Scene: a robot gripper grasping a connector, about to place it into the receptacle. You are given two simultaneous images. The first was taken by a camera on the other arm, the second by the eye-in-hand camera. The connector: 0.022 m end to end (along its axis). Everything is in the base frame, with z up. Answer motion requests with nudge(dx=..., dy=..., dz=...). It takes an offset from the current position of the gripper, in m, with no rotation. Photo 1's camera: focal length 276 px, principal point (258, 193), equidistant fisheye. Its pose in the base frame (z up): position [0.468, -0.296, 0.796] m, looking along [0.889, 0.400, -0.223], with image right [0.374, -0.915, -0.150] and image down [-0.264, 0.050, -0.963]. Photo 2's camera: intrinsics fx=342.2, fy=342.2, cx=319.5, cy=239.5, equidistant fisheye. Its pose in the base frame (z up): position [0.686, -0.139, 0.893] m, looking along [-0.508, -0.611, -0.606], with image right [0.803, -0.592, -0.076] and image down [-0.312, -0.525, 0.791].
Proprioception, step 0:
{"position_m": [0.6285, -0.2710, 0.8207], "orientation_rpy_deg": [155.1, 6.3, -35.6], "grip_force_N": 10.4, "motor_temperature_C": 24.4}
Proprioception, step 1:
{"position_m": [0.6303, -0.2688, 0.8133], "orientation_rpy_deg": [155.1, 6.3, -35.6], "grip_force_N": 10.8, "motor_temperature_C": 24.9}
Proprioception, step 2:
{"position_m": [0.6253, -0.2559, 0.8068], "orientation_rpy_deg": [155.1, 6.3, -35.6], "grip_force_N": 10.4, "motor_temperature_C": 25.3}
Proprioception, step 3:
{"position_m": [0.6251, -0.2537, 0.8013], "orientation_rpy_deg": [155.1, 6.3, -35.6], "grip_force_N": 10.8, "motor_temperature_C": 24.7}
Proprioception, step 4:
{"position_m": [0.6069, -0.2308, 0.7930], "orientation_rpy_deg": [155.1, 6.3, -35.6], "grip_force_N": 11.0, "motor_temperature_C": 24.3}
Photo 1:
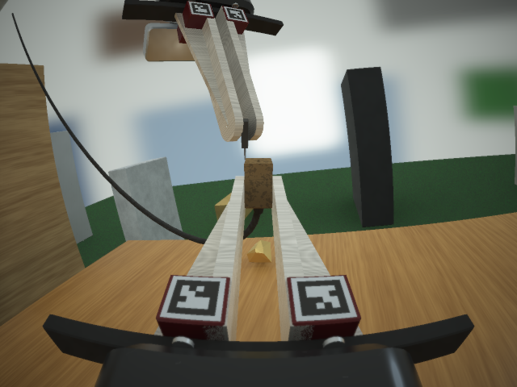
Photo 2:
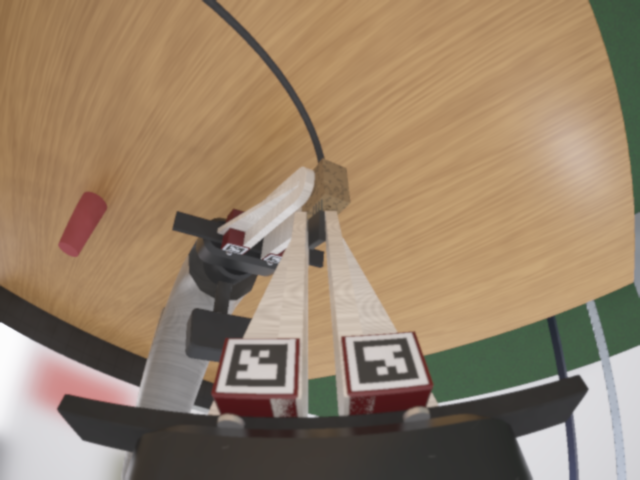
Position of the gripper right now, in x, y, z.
[0.6069, -0.2308, 0.7930]

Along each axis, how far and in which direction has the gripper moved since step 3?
[-0.0182, 0.0229, -0.0083]
